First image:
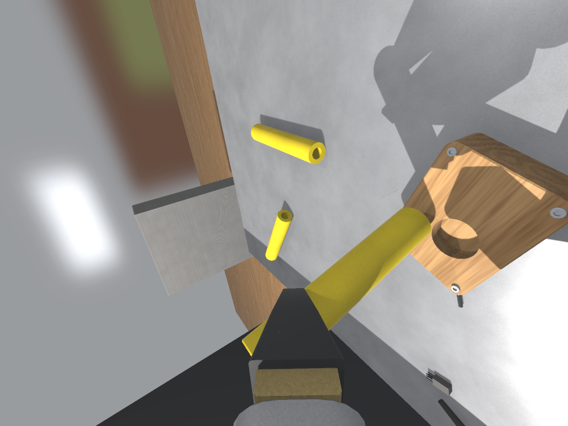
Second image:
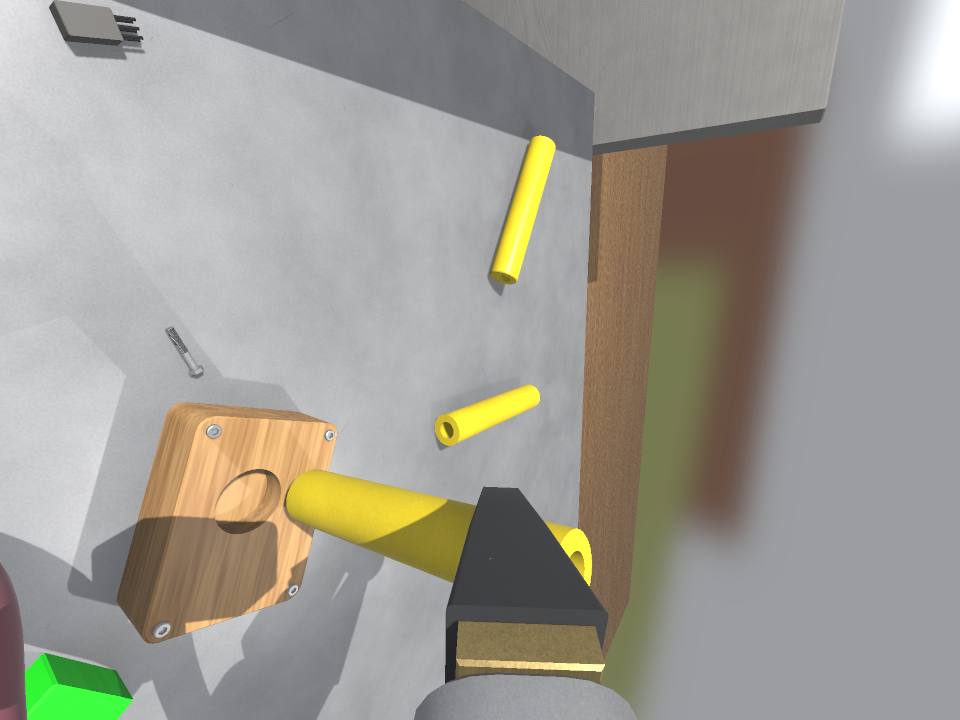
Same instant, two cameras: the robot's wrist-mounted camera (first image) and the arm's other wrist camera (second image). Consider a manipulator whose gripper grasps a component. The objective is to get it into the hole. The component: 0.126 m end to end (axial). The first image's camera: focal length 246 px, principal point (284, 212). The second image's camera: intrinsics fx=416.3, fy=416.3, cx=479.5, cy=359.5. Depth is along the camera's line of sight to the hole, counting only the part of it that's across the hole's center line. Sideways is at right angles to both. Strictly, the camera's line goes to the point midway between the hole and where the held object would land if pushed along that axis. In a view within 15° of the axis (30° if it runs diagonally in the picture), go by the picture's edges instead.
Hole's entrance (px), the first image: (453, 238)
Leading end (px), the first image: (412, 222)
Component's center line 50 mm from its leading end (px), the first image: (363, 266)
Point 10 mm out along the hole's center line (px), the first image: (445, 245)
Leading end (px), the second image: (312, 496)
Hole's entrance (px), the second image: (249, 501)
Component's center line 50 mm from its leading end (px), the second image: (384, 518)
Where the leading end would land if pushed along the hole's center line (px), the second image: (300, 489)
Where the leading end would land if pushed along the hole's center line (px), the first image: (420, 218)
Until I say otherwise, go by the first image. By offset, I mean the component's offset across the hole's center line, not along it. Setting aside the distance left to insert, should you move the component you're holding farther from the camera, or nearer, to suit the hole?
Nearer
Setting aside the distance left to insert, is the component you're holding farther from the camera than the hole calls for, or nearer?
Farther
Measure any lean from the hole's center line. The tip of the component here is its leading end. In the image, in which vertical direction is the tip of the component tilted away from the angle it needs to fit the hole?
Up
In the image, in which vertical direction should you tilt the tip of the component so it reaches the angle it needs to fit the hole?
Down
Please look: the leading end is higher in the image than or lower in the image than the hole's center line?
Higher
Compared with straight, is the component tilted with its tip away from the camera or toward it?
It's tilted with its tip toward the camera.
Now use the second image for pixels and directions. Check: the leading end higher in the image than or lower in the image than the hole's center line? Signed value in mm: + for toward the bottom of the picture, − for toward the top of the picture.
-13
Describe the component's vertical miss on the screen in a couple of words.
Too far up
